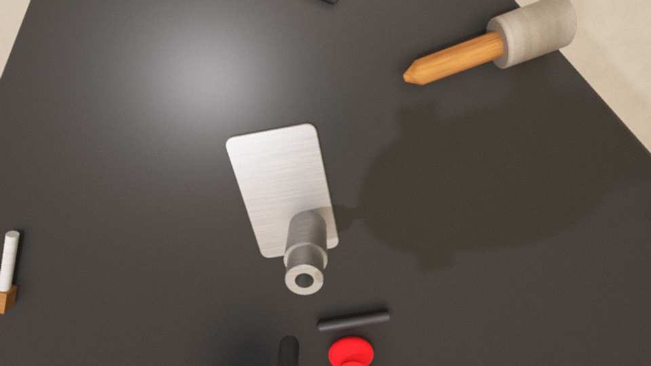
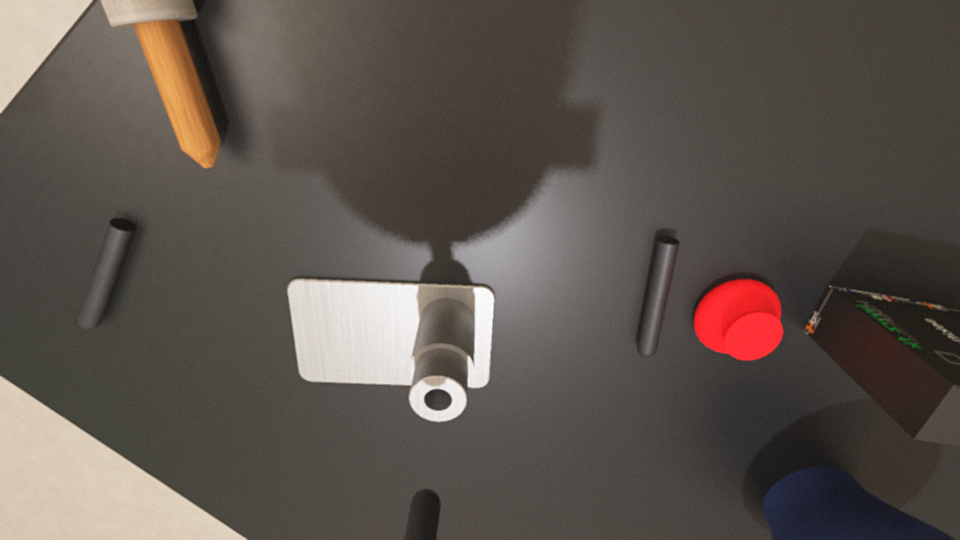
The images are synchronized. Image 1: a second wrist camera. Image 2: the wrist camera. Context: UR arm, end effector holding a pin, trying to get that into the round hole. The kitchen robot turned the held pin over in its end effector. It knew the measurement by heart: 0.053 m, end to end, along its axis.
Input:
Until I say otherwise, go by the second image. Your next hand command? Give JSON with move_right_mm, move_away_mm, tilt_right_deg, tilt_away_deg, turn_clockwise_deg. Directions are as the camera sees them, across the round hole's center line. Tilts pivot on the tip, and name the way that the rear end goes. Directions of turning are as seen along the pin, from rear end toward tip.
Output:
{"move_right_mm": -0.3, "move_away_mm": -4.6, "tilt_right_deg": 2, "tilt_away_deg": 1, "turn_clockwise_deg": 0}
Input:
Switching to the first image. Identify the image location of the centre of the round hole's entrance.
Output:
[304, 280]
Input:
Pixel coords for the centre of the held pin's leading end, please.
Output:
[289, 337]
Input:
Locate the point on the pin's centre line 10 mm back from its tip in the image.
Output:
[288, 359]
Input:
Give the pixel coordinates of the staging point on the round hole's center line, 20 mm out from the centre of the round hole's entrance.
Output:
[302, 312]
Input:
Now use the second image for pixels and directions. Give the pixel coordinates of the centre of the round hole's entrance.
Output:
[438, 399]
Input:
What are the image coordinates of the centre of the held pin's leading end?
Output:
[427, 493]
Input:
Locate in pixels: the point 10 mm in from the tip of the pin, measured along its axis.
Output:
[422, 524]
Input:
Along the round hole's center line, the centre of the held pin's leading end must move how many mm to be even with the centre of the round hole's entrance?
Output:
32.9 mm
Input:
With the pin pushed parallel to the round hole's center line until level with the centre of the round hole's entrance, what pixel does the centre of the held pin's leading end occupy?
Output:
[437, 410]
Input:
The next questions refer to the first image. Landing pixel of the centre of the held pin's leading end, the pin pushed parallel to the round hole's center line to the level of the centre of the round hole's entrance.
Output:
[295, 281]
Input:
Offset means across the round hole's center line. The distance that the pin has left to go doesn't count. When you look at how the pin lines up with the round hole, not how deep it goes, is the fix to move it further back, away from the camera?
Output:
No
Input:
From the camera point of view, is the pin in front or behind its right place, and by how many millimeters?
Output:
Behind, 1.1 mm
